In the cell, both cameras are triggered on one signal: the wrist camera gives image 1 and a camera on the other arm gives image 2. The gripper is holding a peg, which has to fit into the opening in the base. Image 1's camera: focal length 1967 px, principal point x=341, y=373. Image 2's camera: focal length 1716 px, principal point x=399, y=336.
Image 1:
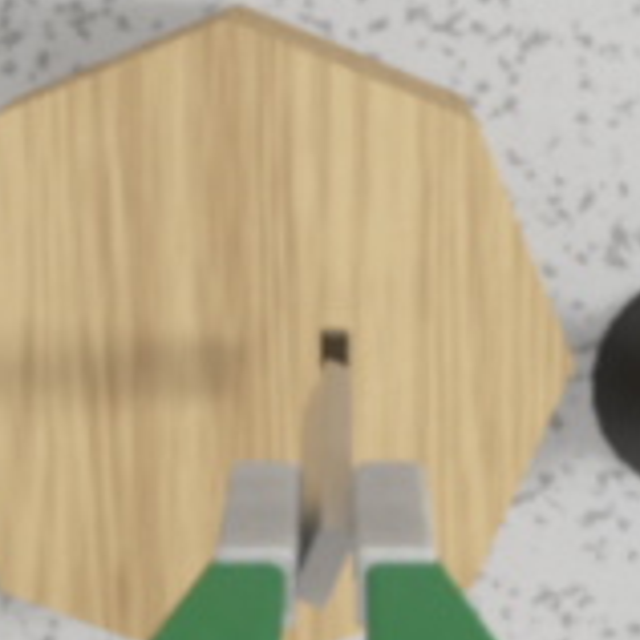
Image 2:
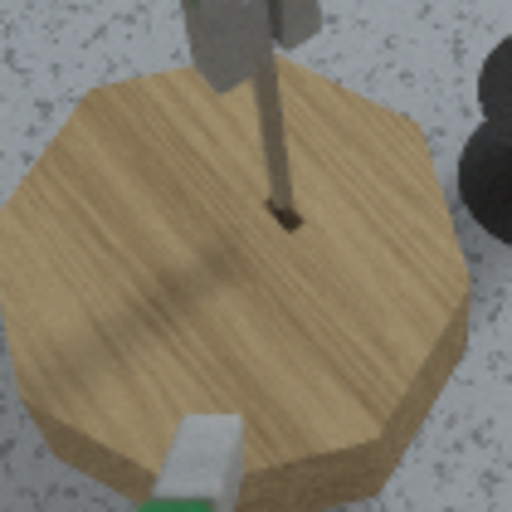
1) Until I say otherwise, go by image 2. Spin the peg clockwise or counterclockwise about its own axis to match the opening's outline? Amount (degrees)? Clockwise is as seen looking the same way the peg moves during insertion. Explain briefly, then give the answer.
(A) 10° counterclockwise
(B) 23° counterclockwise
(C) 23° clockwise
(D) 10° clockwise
Across its tip, its midline runs from x=270, y=191 to x=289, y=187
Matched to the opening, that would run from x=272, y=194 to x=287, y=183
So it's rolled about 23° clockwise
Final answer: B
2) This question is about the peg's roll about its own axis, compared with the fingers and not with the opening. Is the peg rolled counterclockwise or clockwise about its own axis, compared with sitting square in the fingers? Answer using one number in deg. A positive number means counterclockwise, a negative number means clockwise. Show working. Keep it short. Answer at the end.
Across its tip, its midline runs from x=270, y=191 to x=289, y=187
Square in the fingers, that would run from x=272, y=194 to x=287, y=183
So it's rolled about 23° clockwise
Final answer: -23
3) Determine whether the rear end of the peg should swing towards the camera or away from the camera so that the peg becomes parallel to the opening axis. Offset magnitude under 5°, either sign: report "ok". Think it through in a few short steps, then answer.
Tip at x=280, y=189
50 mm back along its center line: x=254, y=17
If it were straight, that would be at x=254, y=17
The difference has a component of 0.0 px away from the camera
At about 6.16 px/mm, that's 0.0 / 6.16 = 0.0 mm
Its rear end leans asin(0.0 / 50) = 0° that way
Final answer: ok
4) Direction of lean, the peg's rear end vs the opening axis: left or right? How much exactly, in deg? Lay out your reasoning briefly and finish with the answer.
Tip at x=280, y=189
50 mm back along its center line: x=254, y=17
If it were straight, that would be at x=254, y=17
The difference has a component of 0.0 px left
At about 7.29 px/mm, that's 0.0 / 7.29 = 0.0 mm
Its rear end leans asin(0.0 / 50) = 0° that way
Final answer: 0°
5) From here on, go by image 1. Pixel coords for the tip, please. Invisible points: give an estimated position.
x=327, y=391
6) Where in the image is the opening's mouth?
x=334, y=358
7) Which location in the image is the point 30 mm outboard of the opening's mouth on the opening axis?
x=333, y=426
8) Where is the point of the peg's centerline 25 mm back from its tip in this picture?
x=325, y=453
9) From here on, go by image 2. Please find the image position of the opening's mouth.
x=284, y=212
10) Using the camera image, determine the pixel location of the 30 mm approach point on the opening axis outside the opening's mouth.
x=271, y=123
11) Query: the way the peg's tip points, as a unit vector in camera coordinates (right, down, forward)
[0.00, 0.39, 0.92]
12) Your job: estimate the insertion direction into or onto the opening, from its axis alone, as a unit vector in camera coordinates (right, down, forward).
[0.00, 0.39, 0.92]
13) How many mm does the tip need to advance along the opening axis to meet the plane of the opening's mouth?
11.1 mm
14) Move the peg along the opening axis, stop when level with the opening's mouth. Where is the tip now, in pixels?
x=284, y=220
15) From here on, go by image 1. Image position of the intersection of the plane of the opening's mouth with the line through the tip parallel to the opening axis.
x=328, y=368
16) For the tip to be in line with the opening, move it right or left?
right
